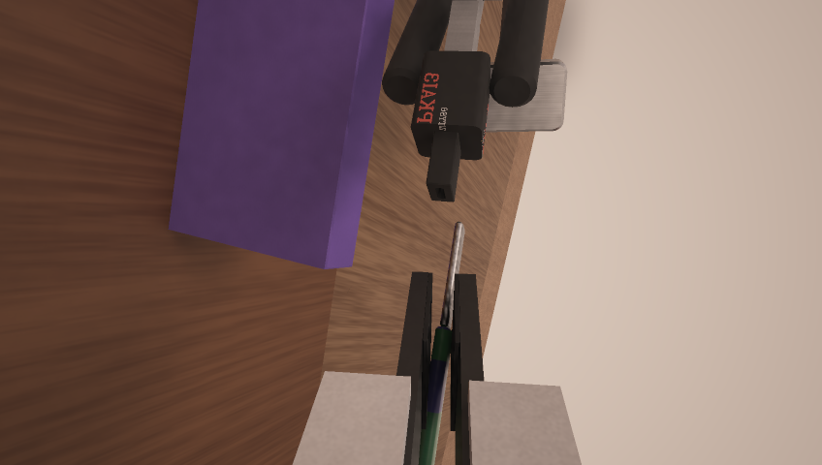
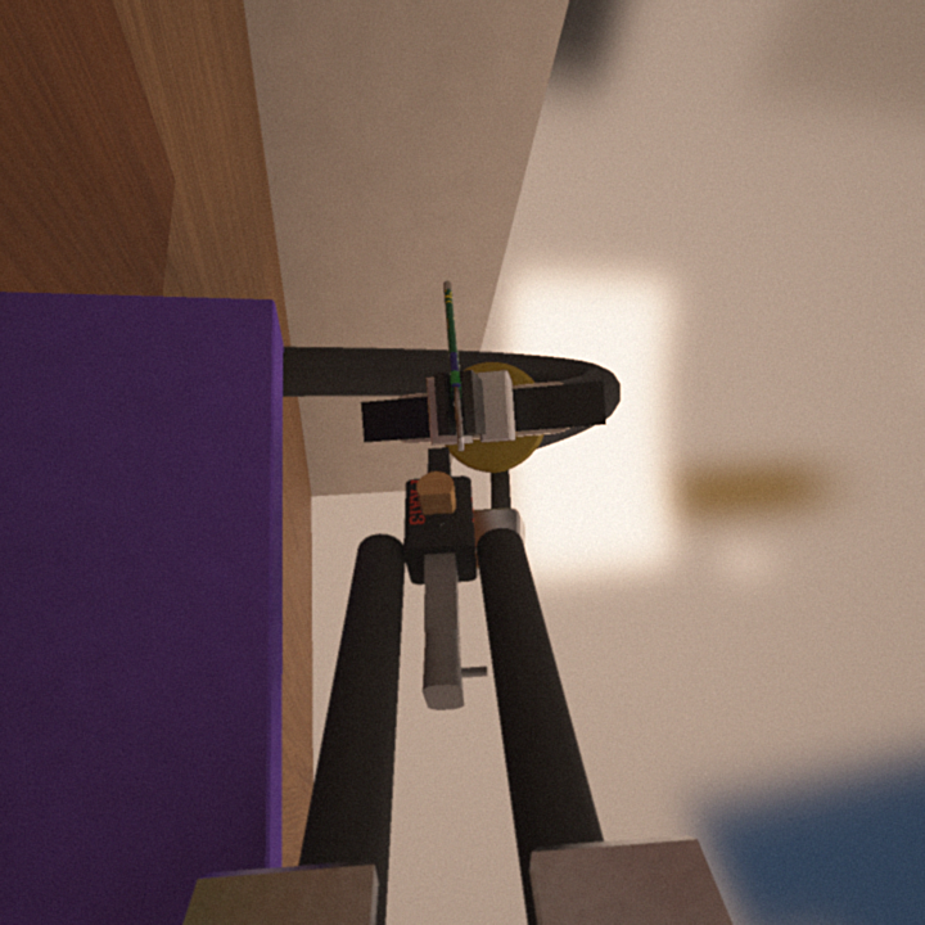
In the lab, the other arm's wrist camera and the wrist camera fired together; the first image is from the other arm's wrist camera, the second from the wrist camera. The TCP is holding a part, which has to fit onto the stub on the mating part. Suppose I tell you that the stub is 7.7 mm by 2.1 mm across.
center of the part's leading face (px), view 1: [440, 193]
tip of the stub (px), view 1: [460, 225]
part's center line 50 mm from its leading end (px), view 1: [462, 42]
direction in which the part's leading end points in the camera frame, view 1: [-0.16, 0.95, -0.27]
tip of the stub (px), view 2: [460, 444]
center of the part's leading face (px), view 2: [439, 460]
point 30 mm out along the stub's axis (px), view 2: [466, 516]
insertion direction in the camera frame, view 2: [-0.06, -0.75, 0.65]
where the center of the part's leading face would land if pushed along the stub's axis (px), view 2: [438, 438]
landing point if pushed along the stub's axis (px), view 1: [435, 227]
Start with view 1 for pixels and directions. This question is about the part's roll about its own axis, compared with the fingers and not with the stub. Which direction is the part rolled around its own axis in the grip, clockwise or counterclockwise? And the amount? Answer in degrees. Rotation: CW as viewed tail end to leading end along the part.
counterclockwise, 4°
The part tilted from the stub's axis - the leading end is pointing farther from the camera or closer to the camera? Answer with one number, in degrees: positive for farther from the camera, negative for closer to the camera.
-1
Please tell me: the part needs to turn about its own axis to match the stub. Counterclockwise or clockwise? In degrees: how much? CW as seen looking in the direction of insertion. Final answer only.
clockwise, 1°
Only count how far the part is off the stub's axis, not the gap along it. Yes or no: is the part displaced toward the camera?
No
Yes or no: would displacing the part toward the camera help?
Yes
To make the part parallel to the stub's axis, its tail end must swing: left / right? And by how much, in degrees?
right, 1°
